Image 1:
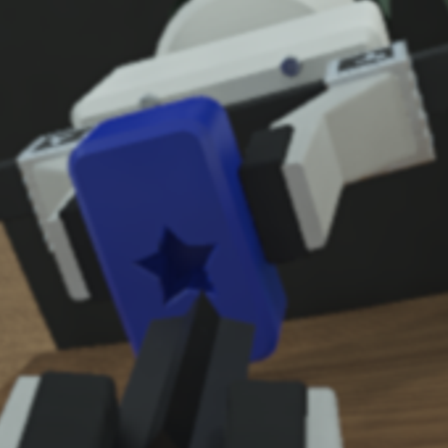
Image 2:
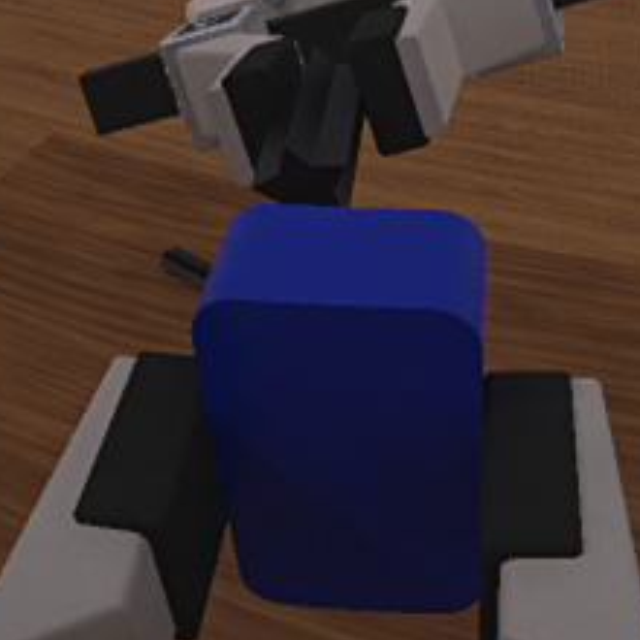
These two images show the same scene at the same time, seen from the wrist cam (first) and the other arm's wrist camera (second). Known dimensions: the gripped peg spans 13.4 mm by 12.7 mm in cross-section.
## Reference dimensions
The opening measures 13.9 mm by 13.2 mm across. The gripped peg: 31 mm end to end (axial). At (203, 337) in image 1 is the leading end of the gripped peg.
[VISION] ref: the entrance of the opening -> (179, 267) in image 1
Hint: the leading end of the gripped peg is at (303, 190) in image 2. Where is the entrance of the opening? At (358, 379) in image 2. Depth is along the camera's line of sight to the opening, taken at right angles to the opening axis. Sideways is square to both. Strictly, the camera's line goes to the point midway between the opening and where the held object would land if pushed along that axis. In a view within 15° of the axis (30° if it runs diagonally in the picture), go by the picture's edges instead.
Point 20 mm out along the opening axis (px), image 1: (152, 323)
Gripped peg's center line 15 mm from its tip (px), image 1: (187, 399)
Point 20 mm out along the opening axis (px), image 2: (376, 266)
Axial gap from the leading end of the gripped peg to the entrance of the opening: 32.7 mm
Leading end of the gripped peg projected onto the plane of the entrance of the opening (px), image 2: (255, 358)
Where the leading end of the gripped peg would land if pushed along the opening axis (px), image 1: (238, 240)
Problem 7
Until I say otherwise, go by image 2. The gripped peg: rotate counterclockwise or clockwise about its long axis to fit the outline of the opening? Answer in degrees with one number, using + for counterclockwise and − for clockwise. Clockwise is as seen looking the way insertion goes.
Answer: 17
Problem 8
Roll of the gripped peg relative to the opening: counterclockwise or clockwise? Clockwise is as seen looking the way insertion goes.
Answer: Clockwise
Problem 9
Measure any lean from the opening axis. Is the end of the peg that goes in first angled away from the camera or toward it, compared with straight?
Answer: toward
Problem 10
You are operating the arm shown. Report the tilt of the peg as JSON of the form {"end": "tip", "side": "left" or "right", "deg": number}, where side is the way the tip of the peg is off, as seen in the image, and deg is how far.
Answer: {"end": "tip", "side": "right", "deg": 2}
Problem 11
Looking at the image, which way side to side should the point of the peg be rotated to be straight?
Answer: Left
